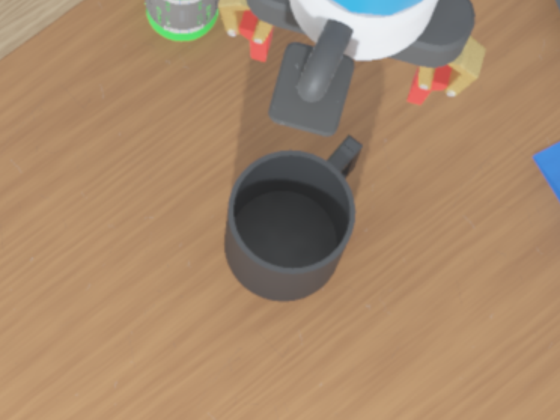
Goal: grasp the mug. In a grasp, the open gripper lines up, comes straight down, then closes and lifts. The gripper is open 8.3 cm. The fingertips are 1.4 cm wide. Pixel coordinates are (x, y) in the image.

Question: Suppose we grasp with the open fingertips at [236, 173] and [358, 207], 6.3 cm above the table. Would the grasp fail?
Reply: No.
